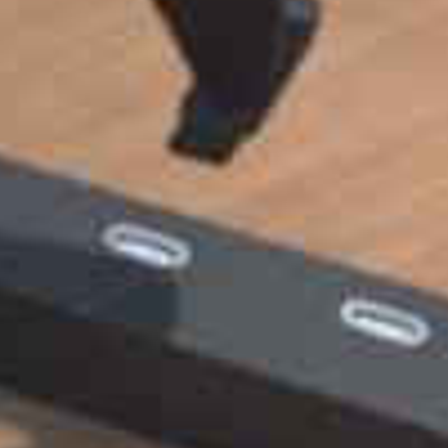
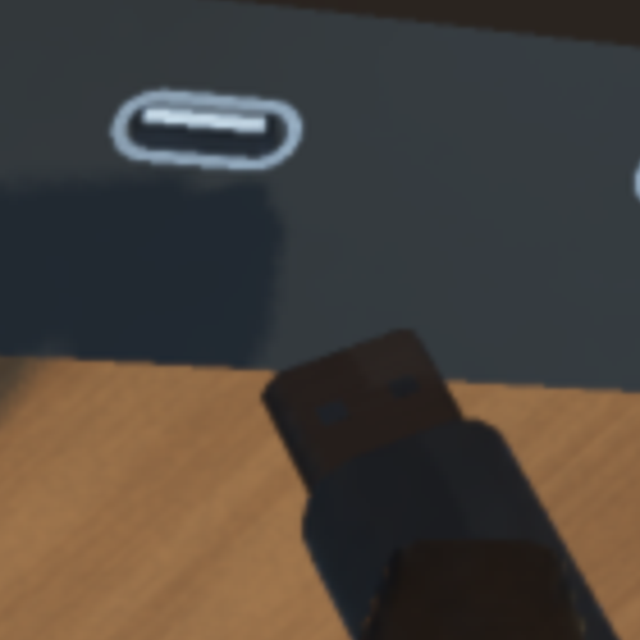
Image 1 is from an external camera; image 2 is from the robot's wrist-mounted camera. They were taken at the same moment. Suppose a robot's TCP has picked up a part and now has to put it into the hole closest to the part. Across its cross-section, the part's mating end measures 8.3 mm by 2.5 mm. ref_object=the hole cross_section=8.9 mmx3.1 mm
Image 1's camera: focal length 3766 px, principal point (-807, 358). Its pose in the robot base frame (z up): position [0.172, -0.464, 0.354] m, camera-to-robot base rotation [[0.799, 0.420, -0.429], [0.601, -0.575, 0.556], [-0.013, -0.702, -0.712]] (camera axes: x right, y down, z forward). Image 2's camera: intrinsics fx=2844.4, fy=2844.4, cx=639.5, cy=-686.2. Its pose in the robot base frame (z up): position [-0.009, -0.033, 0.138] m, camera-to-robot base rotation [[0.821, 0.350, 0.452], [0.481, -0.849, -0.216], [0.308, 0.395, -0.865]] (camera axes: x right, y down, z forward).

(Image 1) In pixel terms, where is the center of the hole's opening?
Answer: (146, 246)

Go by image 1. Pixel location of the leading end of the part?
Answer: (196, 154)

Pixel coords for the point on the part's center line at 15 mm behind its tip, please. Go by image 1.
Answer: (242, 78)

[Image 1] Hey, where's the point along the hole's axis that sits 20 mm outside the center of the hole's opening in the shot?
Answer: (173, 130)

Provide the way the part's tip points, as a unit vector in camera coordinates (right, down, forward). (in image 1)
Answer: [-0.16, 0.57, 0.80]

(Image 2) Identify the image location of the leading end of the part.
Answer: (339, 364)

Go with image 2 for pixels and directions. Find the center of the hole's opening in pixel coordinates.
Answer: (207, 129)

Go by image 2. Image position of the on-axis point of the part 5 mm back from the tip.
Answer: (381, 444)

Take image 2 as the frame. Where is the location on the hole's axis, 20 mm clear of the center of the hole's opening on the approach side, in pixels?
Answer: (283, 403)

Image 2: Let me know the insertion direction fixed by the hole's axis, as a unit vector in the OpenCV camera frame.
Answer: [-0.31, -0.39, 0.87]

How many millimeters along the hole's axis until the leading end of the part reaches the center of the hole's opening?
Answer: 17.2 mm

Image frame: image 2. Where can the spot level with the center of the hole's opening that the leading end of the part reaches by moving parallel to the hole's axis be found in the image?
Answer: (269, 135)

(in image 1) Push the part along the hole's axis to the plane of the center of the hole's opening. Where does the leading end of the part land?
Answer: (172, 254)

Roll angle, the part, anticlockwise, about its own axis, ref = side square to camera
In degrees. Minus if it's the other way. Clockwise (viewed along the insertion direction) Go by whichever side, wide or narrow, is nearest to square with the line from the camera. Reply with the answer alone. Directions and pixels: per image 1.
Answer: 21.3

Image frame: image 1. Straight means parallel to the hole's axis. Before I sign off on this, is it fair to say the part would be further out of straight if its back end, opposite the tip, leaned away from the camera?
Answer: No

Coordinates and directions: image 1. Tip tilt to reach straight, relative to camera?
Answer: 5.4° toward the camera.

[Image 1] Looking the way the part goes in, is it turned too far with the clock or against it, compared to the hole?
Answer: Against it

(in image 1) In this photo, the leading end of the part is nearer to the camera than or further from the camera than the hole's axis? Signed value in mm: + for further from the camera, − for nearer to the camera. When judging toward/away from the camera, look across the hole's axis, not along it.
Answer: -0.5

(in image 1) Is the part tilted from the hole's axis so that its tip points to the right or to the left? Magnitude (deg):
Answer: 12.1 degrees left

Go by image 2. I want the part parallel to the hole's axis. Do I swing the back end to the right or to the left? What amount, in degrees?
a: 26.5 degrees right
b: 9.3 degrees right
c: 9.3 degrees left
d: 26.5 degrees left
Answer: c

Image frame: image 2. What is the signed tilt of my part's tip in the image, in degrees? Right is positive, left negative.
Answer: -9.3°
